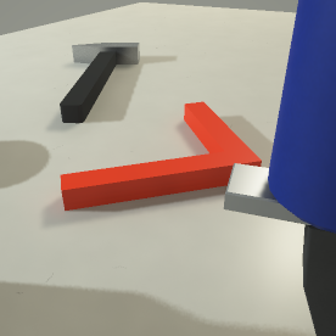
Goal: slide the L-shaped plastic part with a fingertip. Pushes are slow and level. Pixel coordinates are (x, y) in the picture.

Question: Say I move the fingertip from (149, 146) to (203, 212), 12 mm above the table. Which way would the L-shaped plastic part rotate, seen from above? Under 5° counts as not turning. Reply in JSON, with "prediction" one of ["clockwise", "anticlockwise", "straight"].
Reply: {"prediction": "anticlockwise"}
